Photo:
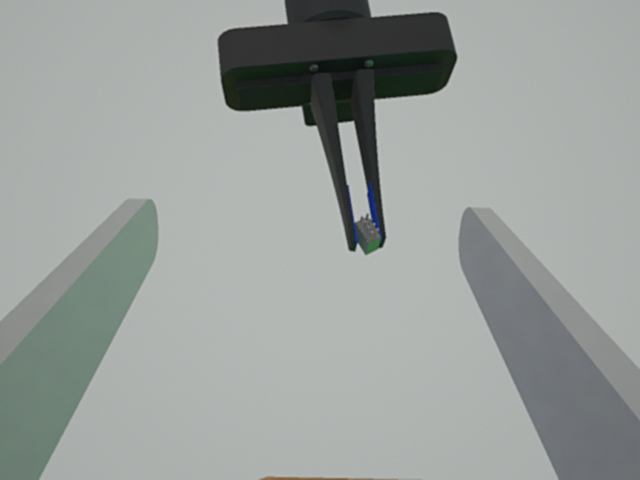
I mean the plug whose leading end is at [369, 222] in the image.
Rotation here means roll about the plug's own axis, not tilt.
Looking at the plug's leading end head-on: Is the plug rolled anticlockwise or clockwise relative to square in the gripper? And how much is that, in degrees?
20.8° anticlockwise
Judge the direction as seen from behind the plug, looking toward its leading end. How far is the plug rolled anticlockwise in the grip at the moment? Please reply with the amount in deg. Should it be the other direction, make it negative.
-20.8
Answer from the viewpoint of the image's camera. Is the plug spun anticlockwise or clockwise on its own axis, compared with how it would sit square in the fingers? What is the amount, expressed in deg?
20.8° anticlockwise
